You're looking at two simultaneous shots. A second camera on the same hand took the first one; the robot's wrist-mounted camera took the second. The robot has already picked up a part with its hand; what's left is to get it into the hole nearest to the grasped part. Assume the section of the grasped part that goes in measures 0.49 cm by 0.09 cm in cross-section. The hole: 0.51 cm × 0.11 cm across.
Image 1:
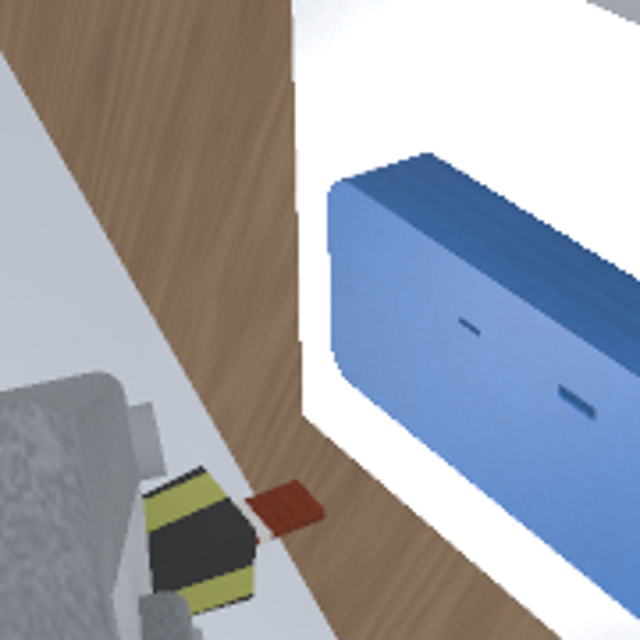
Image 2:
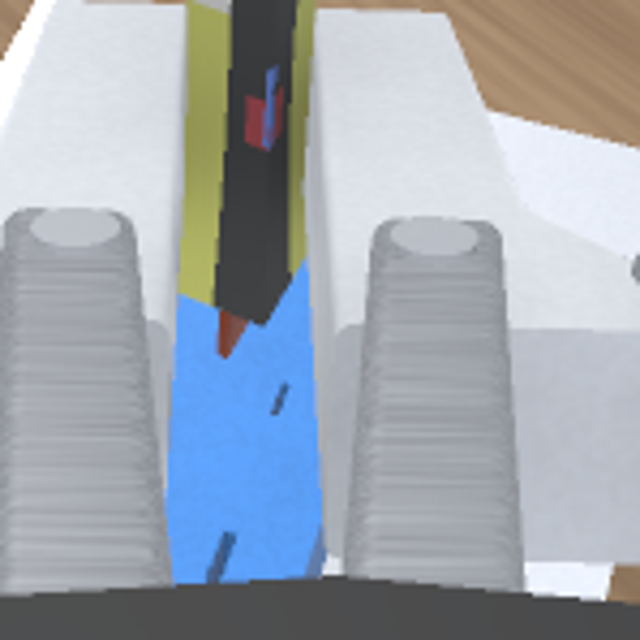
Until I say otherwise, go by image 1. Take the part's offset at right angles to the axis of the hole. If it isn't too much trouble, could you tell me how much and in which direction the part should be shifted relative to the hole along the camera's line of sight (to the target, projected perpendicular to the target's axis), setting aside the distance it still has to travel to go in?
1 mm toward the camera
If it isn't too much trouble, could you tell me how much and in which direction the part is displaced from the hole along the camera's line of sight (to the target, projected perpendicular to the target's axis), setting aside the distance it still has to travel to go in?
1 mm away from the camera
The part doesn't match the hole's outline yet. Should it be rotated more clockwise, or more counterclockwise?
It should be rotated more counterclockwise.
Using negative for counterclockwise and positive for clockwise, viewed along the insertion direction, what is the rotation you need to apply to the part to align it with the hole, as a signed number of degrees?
-8°
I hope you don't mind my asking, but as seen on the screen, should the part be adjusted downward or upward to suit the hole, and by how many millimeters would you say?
Downward, 1 mm
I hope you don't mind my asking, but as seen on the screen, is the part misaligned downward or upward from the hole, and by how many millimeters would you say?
Upward, 1 mm
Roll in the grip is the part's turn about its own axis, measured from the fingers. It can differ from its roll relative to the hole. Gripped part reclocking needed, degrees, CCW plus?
+25°
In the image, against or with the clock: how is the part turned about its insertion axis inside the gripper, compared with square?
with the clock
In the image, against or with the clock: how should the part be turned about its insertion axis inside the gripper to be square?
against the clock
